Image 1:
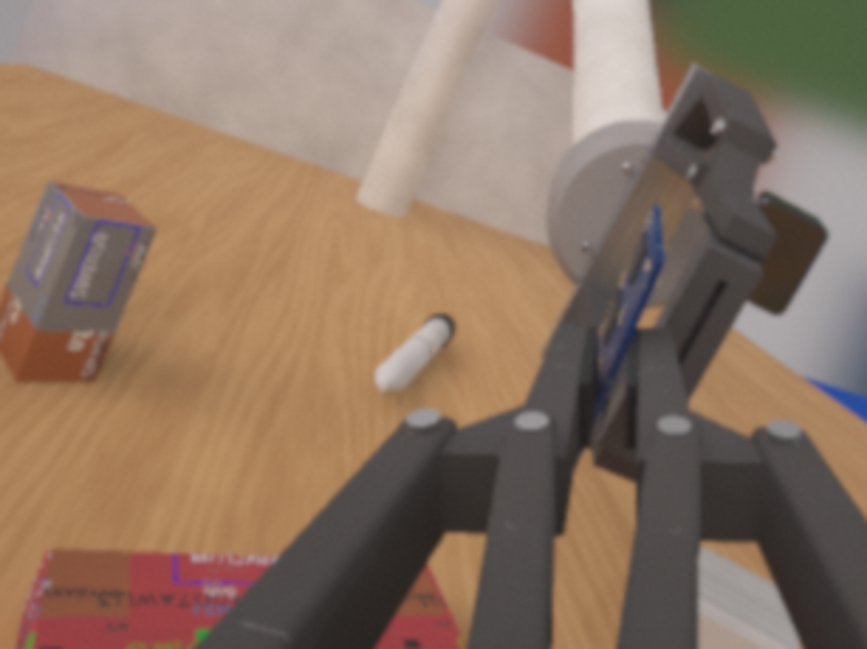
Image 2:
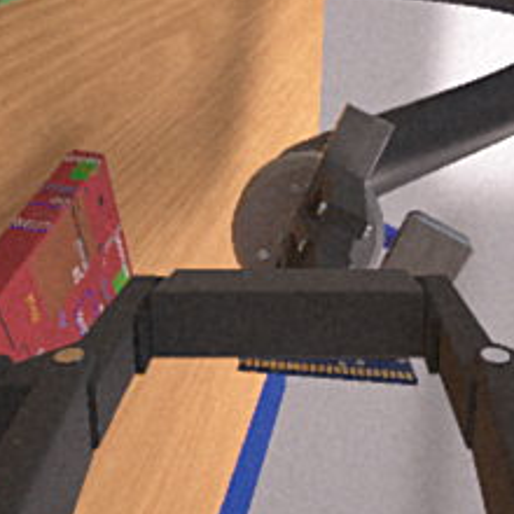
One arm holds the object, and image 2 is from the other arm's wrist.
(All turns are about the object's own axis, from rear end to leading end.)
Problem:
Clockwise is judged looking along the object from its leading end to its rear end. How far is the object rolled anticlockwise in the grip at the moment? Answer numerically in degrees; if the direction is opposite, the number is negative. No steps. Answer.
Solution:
20.8
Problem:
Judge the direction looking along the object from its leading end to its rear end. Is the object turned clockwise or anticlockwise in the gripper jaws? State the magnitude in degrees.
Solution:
20.8° anticlockwise
